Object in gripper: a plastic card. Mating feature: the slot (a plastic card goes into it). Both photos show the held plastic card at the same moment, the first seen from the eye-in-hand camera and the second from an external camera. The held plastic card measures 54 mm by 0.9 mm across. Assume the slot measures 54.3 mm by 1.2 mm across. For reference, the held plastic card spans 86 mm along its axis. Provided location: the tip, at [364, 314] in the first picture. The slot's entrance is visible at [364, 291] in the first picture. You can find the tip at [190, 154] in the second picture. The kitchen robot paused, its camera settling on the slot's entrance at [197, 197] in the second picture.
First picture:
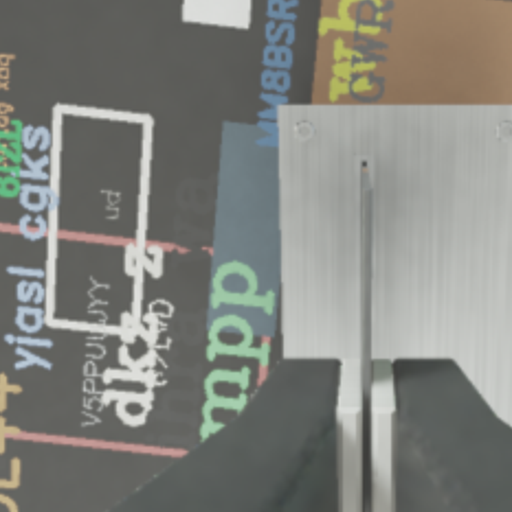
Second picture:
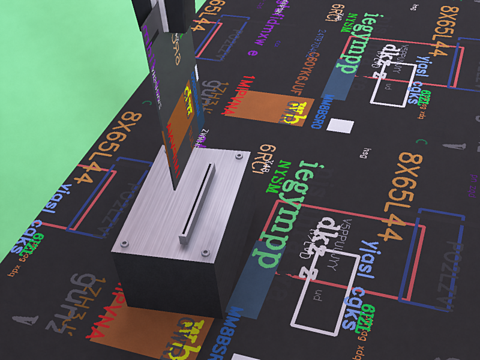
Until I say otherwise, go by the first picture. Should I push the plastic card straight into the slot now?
Yes. It's lined up and straight, so slide it straight in.
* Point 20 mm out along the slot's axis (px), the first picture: [364, 306]
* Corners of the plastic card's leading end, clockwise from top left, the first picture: [362, 173], [367, 173], [367, 445], [362, 445]
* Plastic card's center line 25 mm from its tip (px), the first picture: [365, 340]
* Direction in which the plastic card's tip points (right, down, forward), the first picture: [-0.01, -0.25, 0.97]
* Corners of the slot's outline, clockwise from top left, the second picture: [208, 164], [211, 165], [184, 232], [182, 232]
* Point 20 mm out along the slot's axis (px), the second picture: [192, 168]
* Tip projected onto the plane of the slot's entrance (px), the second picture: [197, 196]
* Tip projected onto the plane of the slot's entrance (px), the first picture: [364, 291]
